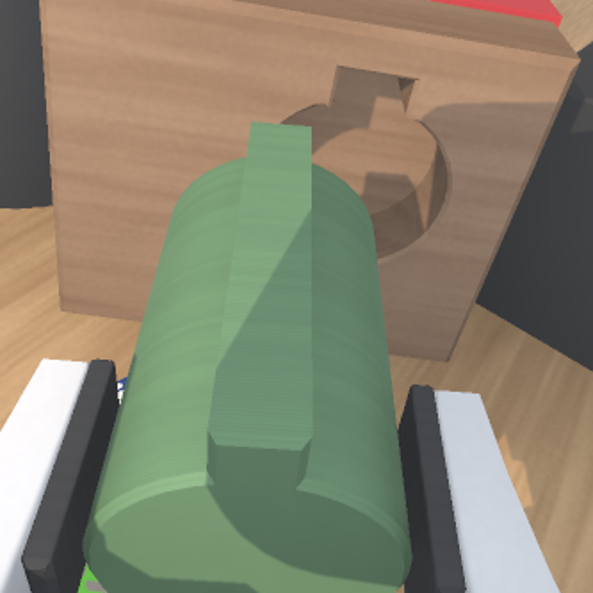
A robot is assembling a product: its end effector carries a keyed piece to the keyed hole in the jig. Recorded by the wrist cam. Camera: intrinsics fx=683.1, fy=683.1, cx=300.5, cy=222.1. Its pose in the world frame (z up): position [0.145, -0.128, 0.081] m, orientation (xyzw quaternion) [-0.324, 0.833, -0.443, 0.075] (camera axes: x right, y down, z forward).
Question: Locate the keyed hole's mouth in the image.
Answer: (349, 190)

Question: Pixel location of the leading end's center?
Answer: (271, 239)

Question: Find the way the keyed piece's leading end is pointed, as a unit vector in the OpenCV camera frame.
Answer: [0.01, -0.61, 0.80]

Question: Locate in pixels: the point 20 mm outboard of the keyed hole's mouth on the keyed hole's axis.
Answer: (355, 295)

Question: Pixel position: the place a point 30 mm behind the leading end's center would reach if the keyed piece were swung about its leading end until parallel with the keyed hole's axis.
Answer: (248, 485)

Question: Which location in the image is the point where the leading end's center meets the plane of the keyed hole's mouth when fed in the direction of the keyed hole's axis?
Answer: (278, 167)

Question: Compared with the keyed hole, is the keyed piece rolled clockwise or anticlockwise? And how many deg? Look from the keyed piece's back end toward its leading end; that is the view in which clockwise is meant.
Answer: anticlockwise, 4.1°

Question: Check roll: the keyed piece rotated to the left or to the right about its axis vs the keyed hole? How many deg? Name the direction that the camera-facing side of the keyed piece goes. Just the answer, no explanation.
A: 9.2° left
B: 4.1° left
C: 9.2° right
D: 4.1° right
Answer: B

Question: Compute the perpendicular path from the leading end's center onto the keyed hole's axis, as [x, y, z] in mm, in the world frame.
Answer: [-7.8, -5.7, -2.0]

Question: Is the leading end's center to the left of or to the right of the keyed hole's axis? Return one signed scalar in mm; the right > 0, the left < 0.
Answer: -9.2

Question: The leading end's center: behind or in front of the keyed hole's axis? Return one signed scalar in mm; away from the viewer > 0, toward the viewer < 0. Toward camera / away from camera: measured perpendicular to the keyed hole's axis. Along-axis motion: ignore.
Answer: -3.5

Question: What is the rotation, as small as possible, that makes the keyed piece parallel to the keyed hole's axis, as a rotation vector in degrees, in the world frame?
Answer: [0, 0, -1]

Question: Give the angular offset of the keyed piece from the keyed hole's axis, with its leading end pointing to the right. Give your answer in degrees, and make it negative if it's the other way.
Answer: -0.8

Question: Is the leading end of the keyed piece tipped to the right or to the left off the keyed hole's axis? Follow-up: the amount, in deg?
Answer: left, 0.8°

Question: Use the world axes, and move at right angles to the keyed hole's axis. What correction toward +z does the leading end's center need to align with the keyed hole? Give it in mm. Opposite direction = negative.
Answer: -2.0
